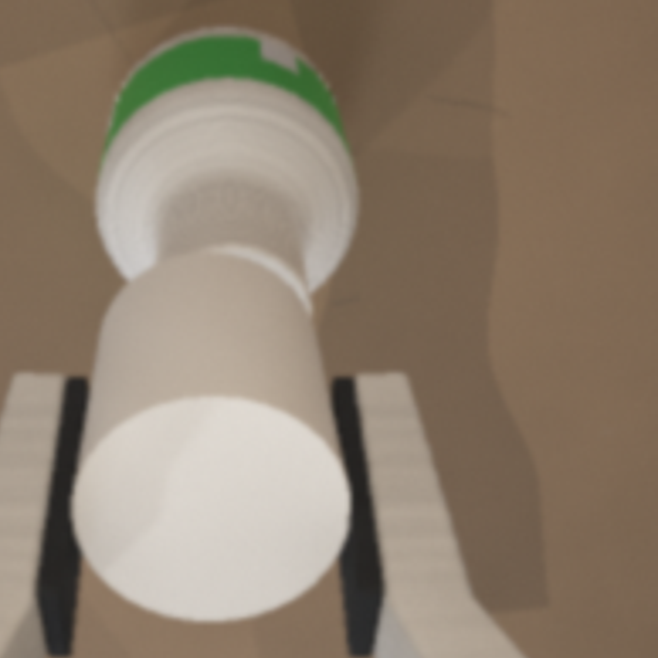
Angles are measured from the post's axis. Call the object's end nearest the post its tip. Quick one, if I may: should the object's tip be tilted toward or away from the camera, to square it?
Toward

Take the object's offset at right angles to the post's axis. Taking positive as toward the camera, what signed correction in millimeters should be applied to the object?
-3.8 mm

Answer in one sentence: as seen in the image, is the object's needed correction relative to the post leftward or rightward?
Its needed correction is rightward.

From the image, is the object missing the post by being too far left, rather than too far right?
Yes
